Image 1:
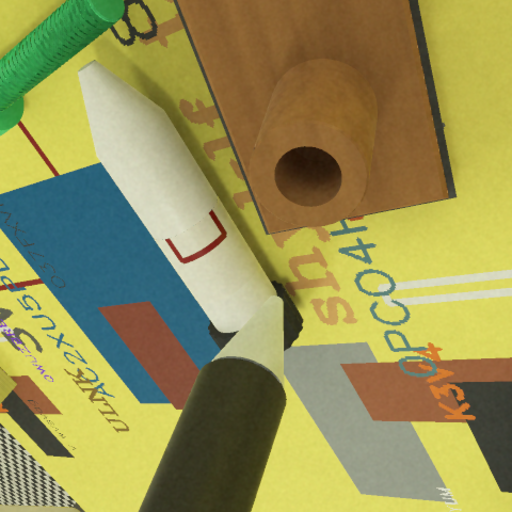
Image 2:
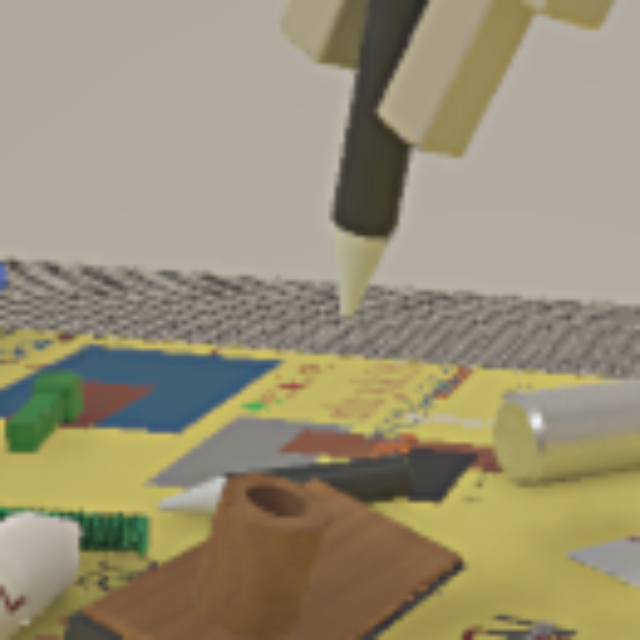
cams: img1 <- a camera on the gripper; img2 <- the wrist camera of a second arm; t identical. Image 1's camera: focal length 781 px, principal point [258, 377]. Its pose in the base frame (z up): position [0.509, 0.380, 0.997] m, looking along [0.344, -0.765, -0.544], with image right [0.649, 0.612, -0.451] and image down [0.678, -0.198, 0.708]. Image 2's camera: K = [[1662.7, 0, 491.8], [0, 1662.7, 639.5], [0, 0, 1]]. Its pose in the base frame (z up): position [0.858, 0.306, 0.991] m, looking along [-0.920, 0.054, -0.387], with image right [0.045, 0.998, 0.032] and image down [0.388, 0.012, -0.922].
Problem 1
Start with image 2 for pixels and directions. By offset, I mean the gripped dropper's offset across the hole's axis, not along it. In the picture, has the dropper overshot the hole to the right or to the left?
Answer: It has overshot to the right.

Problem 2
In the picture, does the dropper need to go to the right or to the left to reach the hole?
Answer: It needs to go to the left.

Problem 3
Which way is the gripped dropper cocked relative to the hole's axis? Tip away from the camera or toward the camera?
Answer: Toward

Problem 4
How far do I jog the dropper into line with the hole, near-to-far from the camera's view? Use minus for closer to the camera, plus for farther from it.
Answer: -3 mm

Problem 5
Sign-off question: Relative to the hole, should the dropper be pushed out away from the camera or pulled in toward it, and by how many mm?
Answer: In toward the camera, 3 mm

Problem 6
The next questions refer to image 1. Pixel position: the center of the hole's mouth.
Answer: [308, 177]

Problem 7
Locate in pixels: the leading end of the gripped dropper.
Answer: [275, 301]

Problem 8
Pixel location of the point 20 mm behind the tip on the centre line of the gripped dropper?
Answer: [237, 401]

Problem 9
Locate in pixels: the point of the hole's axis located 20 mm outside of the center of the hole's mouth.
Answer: [293, 240]

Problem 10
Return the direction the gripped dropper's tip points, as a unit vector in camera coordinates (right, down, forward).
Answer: [0.27, -0.72, 0.64]

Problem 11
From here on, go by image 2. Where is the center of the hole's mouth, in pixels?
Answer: [277, 501]

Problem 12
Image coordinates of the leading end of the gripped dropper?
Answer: [346, 316]

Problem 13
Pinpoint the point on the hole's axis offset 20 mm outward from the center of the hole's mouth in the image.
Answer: [304, 412]

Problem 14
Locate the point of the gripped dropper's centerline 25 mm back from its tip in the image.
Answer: [370, 186]

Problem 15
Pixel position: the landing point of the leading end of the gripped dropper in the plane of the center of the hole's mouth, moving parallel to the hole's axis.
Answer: [290, 499]

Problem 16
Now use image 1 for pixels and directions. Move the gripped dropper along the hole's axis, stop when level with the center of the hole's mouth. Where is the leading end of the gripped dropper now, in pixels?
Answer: [309, 161]

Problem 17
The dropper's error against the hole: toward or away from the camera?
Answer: Toward

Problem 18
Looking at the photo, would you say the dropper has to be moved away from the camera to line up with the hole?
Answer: Yes
